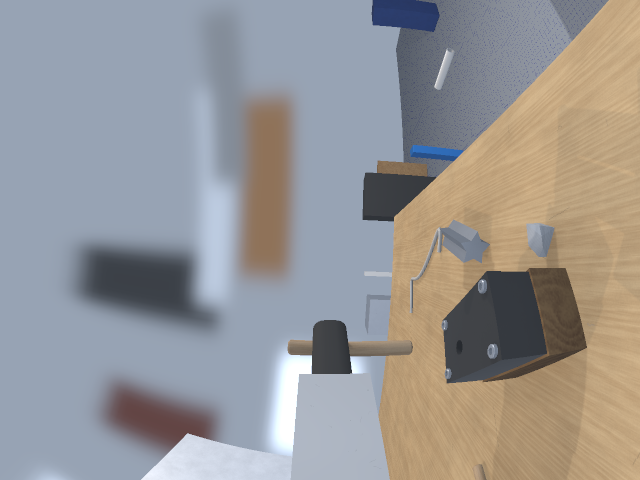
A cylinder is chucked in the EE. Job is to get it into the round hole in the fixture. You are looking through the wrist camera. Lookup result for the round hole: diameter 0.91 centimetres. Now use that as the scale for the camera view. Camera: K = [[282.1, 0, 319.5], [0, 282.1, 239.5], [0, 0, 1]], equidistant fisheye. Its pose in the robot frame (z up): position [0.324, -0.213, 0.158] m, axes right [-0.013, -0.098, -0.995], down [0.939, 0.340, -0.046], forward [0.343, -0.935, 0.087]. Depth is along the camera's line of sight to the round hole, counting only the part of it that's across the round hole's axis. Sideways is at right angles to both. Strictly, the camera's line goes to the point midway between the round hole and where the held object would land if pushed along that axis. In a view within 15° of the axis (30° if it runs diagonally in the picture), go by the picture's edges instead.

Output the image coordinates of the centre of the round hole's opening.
x=459, y=347
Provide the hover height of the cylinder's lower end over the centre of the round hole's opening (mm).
29.1 mm
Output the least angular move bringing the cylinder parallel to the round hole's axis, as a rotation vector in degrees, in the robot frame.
[4, 0, 0]
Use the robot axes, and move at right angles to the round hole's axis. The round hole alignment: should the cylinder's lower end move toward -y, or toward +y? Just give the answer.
+y
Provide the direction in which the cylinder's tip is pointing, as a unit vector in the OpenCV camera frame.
[1.00, 0.02, -0.02]
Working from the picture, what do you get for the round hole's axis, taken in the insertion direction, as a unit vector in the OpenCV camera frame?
[1.00, 0.05, -0.09]
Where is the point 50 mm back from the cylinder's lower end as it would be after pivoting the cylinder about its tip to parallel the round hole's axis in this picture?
x=321, y=344
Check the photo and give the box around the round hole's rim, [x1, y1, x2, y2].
[456, 339, 462, 355]
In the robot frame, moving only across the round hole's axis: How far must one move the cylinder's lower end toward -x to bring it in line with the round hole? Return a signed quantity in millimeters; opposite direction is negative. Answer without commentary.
0.3
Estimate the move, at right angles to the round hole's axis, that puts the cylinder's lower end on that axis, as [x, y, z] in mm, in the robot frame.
[-0.3, 1.6, 0.0]
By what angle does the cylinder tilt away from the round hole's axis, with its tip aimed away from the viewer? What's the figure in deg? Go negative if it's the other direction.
3
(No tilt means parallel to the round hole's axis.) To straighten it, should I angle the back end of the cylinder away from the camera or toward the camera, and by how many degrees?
Away from the camera, 3 degrees
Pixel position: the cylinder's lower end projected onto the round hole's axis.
x=411, y=348
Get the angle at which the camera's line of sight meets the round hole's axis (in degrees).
66°
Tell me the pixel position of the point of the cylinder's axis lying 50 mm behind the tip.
x=321, y=348
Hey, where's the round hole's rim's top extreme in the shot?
x=459, y=339
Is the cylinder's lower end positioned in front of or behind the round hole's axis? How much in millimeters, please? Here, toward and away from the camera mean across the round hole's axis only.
Behind, 1.4 mm
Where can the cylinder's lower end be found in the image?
x=411, y=347
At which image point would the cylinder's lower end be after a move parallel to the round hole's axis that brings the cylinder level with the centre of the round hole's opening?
x=458, y=346
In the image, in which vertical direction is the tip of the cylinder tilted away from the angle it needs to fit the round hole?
Up
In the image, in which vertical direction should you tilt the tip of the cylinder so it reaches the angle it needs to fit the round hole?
Down
